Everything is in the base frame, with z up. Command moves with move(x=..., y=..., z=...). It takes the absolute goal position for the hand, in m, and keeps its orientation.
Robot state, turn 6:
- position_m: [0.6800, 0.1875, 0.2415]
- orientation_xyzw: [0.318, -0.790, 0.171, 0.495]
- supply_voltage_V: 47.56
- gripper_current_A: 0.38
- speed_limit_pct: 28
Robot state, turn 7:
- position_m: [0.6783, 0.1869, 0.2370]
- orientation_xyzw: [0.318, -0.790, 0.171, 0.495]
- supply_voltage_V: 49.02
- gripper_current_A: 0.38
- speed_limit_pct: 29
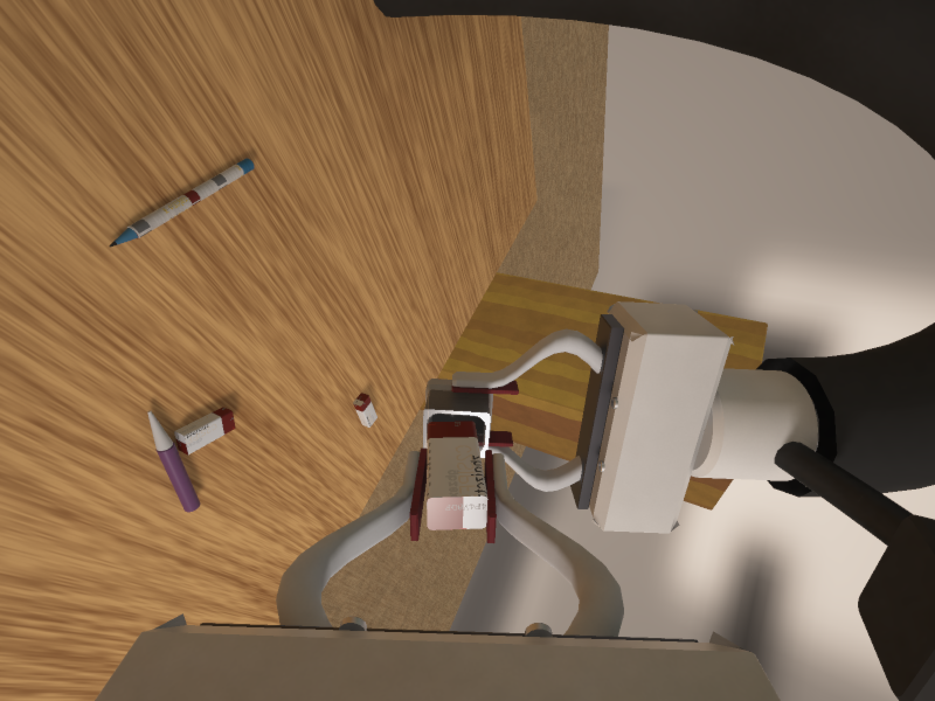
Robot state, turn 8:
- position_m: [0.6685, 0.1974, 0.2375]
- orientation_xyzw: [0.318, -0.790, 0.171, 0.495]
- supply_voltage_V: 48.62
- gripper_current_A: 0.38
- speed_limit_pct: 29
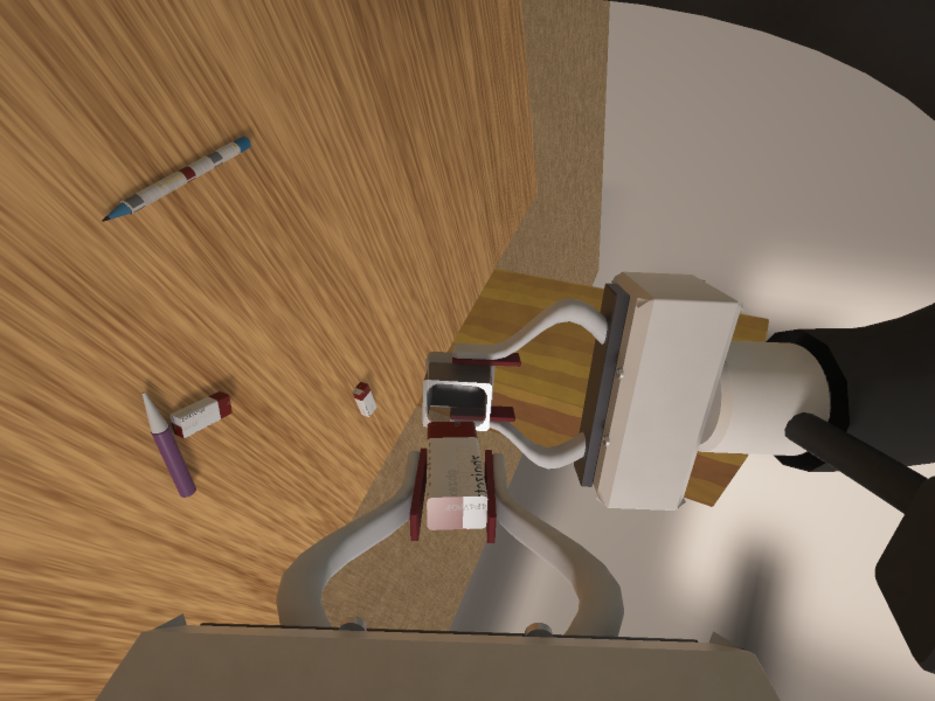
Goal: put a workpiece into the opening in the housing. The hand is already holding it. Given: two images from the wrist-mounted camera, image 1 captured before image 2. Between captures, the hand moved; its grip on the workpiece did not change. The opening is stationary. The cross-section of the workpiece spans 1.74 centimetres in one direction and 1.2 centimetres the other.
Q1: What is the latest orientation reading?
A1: [0.318, -0.790, 0.171, 0.495]
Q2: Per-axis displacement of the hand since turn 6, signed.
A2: [-0.0115, 0.0099, -0.0040]
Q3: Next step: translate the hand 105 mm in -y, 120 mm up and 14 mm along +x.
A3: move(x=0.6825, y=0.0924, z=0.3575)
